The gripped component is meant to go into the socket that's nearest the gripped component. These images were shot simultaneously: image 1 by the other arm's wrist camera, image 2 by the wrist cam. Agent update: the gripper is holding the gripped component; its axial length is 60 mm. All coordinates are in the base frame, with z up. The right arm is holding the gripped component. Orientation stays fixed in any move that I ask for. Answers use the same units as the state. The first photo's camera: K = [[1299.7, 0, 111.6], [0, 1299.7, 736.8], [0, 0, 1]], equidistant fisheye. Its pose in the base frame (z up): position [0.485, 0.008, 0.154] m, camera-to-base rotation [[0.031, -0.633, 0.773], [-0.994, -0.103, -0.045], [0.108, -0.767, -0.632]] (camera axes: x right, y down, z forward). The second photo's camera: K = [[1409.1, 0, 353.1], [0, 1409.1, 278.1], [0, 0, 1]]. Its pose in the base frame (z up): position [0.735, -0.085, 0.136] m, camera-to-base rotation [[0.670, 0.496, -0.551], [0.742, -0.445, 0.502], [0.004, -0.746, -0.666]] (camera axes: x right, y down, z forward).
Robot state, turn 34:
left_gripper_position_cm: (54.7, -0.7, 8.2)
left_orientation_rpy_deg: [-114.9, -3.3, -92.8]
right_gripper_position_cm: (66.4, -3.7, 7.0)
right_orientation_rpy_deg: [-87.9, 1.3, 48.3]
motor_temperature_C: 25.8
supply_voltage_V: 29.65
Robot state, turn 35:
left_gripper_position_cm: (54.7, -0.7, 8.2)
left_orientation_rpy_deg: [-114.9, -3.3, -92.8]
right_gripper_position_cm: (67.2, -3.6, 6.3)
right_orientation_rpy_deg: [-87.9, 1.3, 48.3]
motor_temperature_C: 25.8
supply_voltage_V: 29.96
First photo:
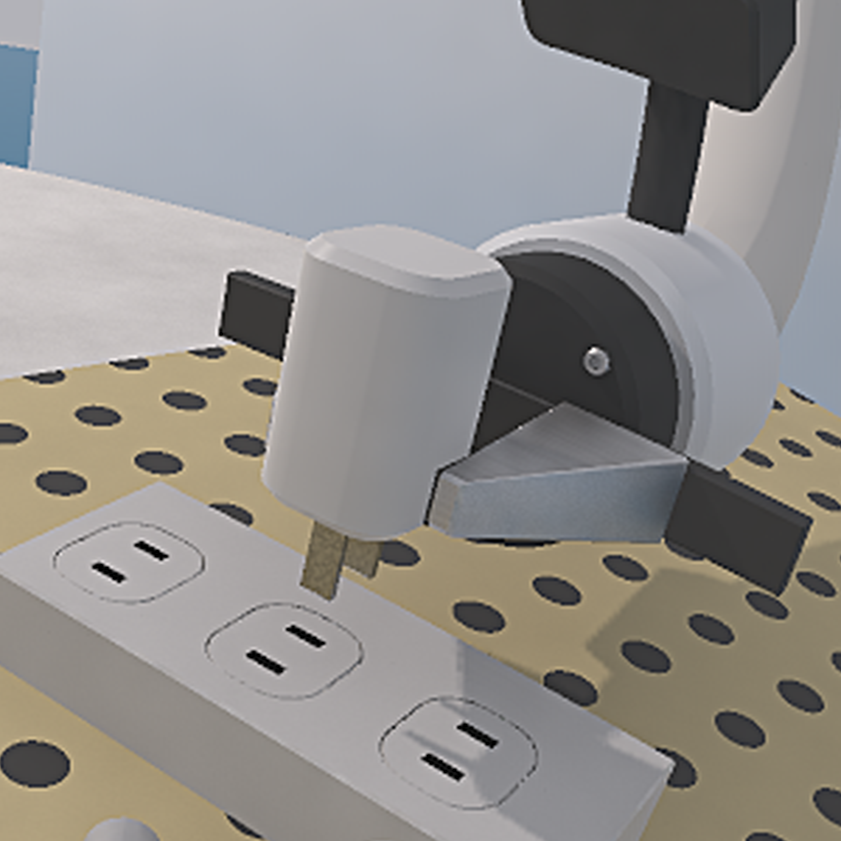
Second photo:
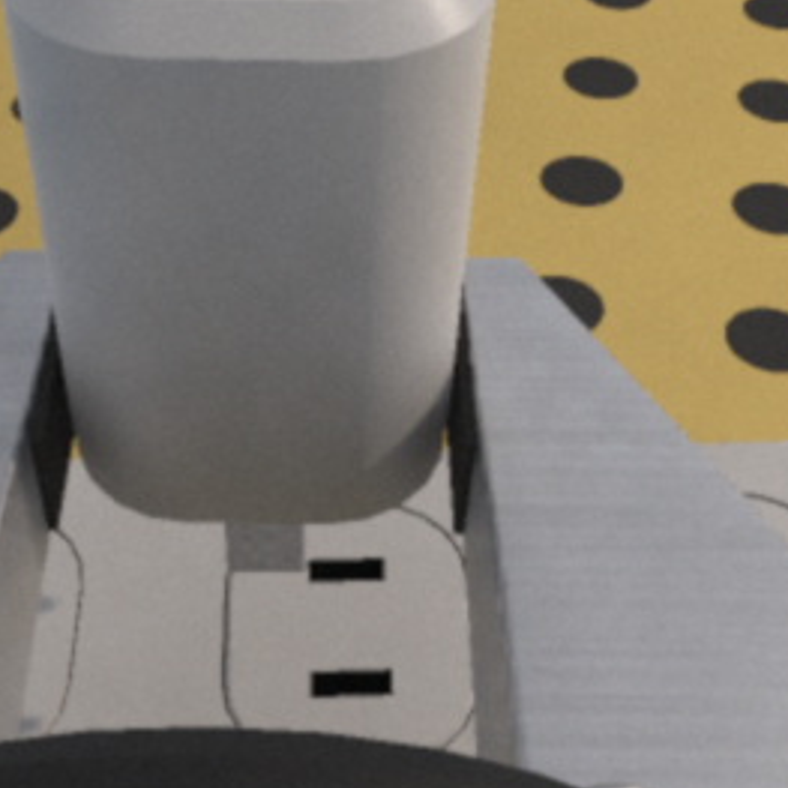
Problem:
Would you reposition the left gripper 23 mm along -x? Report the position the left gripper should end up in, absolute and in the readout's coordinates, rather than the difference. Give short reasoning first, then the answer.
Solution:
Now at (54.7, -0.7, 8.2)
Move by (-2.3, 0.0, 0.0)
x: 54.7 - 2.3 = 52.4
y: -0.7 + 0.0 = -0.7
z: 8.2 + 0.0 = 8.2
Answer: (52.4, -0.7, 8.2)
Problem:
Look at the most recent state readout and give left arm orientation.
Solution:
[-114.9, -3.3, -92.8]
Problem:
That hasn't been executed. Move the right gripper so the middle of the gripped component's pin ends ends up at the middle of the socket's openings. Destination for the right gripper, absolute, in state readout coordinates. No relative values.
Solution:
(67.6, -3.1, 4.5)
